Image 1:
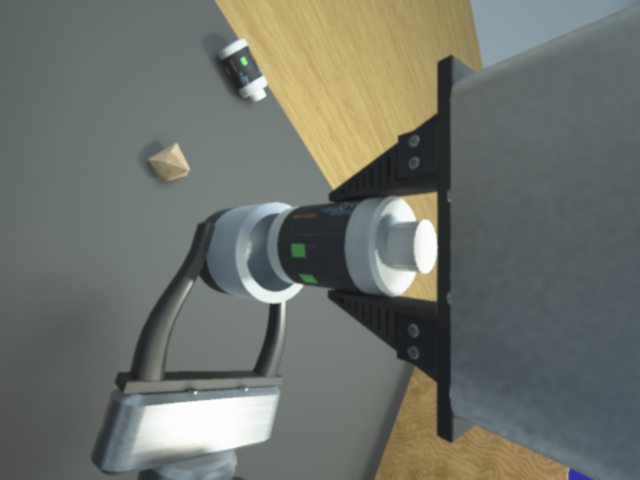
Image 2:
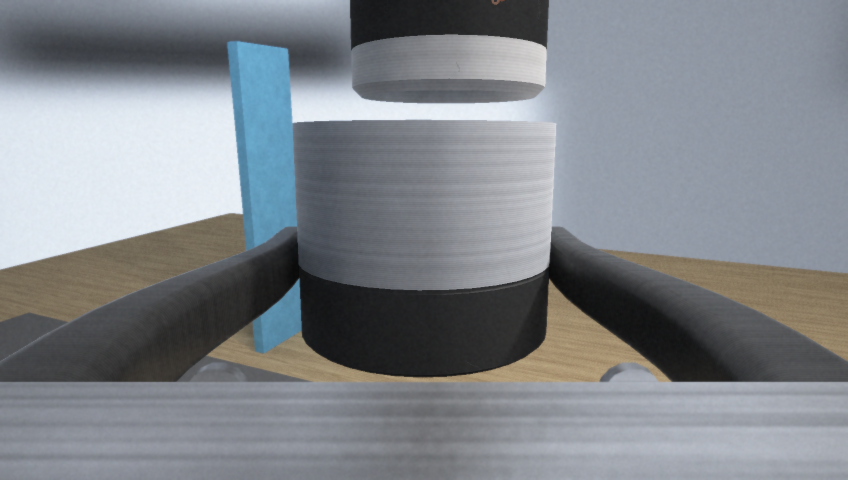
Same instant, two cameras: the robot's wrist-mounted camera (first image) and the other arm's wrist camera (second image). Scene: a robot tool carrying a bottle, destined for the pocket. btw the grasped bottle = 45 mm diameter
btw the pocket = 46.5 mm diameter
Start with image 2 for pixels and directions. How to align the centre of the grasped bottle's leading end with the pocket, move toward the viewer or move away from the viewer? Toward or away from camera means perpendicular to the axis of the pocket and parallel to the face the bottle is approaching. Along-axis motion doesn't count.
Toward
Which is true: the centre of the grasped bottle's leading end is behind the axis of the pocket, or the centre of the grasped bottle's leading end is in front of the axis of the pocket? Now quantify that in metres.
Behind, 0.0062 m
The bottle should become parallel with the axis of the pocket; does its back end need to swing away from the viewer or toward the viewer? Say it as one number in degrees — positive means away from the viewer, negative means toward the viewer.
0
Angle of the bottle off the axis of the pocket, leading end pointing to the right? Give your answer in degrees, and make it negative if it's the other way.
0
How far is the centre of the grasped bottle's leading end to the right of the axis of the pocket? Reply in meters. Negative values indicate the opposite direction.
0.0055
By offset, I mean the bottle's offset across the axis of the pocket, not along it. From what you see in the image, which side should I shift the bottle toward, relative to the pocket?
The left
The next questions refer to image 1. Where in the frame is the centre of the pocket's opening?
(279, 252)
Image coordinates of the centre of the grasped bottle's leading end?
(295, 245)
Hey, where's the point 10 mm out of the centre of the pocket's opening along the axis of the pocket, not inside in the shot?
(290, 252)
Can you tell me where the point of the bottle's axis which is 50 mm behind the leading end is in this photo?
(366, 245)
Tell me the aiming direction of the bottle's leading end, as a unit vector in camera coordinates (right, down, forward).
[-0.74, 0.01, 0.67]
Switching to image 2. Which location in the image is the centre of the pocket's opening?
(424, 124)
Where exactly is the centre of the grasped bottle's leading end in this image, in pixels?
(447, 98)
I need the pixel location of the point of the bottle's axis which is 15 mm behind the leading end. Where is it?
(448, 31)
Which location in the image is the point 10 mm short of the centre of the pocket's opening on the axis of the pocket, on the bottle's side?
(424, 78)
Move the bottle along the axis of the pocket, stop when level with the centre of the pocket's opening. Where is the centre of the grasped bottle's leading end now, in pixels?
(447, 124)
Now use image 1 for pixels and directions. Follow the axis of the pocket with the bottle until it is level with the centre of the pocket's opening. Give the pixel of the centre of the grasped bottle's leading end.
(288, 245)
